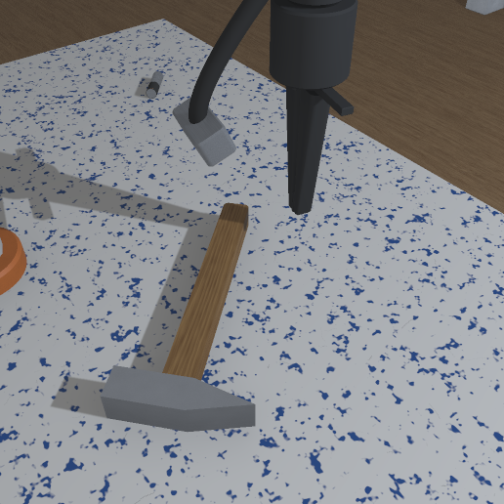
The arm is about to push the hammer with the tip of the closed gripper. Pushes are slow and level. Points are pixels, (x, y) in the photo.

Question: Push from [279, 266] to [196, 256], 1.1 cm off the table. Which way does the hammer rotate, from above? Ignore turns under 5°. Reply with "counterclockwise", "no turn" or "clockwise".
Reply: counterclockwise

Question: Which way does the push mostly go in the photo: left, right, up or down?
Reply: left
